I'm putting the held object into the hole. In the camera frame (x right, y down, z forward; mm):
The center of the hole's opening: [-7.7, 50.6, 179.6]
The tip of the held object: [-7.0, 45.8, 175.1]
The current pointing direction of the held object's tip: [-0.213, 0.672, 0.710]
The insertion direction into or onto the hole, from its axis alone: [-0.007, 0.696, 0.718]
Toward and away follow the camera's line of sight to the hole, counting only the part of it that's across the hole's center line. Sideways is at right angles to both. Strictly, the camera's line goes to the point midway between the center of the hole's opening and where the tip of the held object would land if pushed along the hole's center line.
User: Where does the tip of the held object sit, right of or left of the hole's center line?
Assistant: right
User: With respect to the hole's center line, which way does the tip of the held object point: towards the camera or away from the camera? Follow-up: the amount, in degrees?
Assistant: away, 2 degrees
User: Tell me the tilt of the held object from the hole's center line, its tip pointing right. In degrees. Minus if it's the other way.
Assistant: -12
